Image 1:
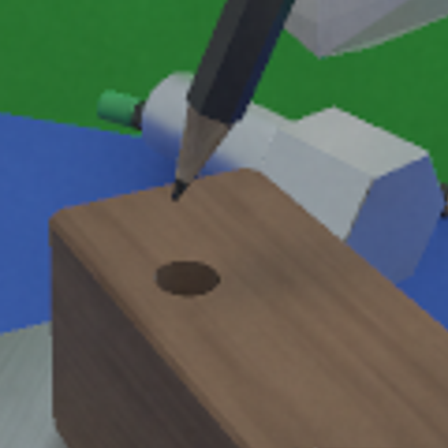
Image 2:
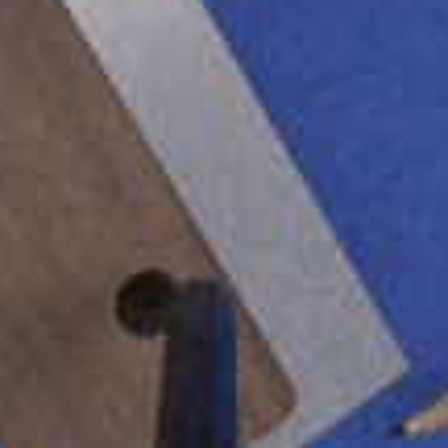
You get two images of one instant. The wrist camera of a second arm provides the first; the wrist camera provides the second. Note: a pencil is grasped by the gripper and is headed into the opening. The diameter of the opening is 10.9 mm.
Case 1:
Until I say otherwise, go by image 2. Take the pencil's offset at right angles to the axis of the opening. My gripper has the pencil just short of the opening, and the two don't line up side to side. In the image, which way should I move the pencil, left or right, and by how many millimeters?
Left, 2 mm
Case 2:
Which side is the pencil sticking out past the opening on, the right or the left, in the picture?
right
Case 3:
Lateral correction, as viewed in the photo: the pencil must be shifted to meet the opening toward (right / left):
Left
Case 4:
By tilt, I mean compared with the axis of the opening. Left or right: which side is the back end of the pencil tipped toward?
Left
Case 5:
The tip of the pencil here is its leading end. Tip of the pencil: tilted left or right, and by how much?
Right by 19.5°
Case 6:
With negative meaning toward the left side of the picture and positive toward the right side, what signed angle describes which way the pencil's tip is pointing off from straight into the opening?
+19.5°
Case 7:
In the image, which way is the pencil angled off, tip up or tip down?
Tip up
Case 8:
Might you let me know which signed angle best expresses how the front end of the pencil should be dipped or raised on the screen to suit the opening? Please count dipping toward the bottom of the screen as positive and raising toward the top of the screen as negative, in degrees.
+2.7°
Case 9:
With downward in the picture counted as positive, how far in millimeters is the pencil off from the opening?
-9 mm
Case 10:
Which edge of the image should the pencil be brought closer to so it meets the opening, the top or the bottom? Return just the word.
bottom
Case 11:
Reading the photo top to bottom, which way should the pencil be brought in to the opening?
Toward the bottom
